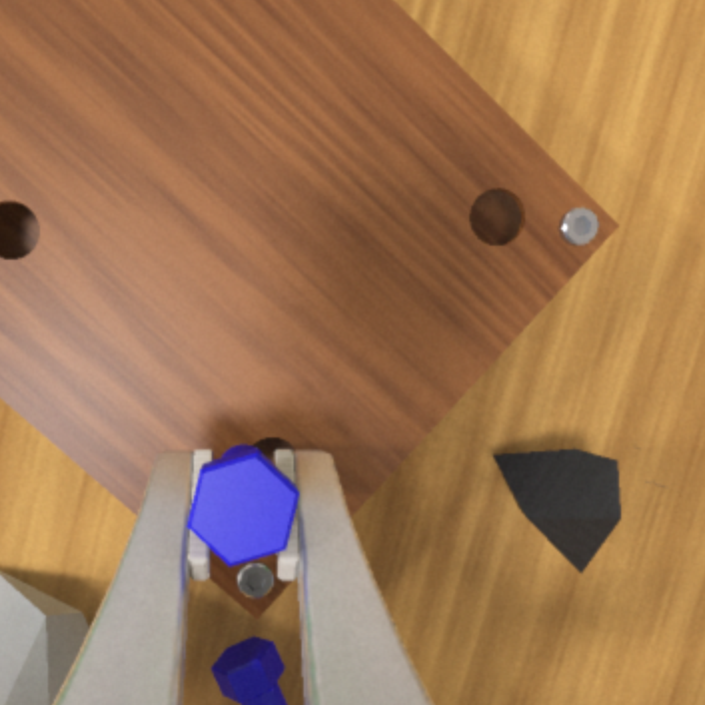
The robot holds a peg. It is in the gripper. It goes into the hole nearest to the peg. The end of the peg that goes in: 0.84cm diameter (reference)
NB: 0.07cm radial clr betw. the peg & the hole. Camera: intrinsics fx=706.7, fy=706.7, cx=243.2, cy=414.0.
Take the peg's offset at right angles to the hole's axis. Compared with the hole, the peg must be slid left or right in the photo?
Right

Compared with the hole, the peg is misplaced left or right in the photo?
Left

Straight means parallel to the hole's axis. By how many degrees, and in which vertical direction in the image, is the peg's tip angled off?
2° down

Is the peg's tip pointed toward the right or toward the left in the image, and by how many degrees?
Toward the right, 3°

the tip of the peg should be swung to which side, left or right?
left
